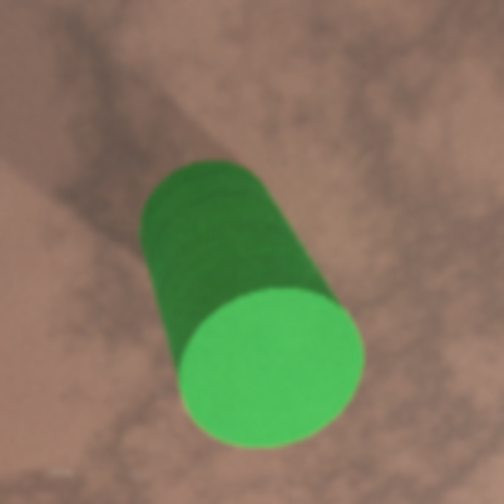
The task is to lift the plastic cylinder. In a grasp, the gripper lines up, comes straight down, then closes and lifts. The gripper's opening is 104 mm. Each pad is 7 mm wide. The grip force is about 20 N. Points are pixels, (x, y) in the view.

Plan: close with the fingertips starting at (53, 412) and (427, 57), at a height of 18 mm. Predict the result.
It's held firmly, and lifts cleanly.
